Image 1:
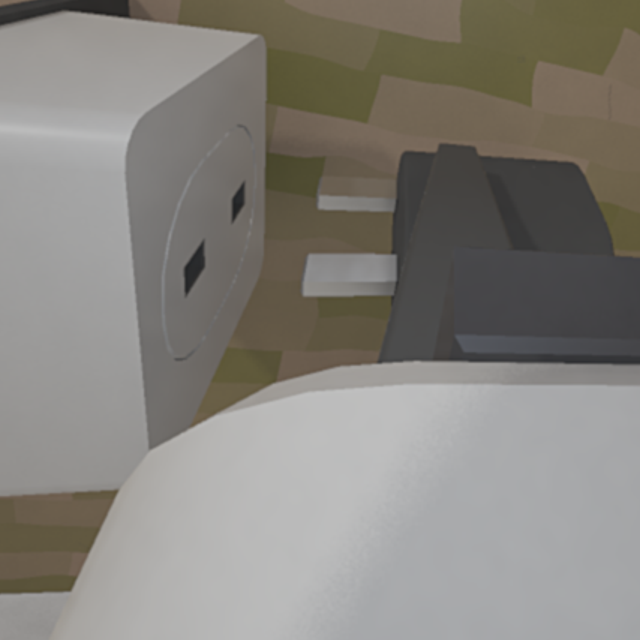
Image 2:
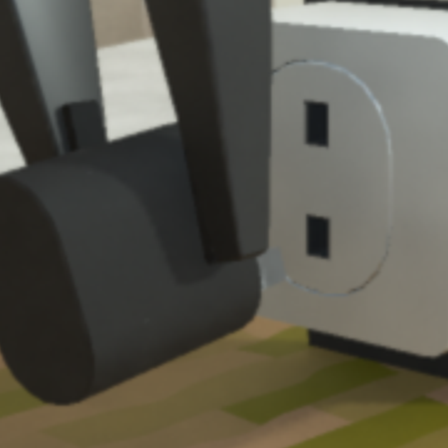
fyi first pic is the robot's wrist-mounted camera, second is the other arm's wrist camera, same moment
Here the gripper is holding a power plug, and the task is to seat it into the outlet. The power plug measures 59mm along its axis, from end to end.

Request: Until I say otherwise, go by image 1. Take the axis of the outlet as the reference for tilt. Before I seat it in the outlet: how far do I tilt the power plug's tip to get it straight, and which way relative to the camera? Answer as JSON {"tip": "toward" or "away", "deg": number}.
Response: {"tip": "away", "deg": 4}
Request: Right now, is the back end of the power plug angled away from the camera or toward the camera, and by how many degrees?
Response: Away from the camera, 4 degrees
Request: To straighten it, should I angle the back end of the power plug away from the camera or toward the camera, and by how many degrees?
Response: Toward the camera, 4 degrees
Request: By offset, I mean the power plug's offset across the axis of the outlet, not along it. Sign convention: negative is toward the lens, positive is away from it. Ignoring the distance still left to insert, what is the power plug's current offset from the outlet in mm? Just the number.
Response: 1.7
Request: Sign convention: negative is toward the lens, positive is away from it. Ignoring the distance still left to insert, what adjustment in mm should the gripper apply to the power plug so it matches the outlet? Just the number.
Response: -1.7
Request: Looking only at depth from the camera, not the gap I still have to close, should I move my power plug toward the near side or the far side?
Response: Toward the near side.
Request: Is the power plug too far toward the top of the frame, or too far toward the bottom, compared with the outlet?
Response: Too far toward the top
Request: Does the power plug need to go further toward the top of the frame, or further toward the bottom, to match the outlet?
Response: Further toward the bottom
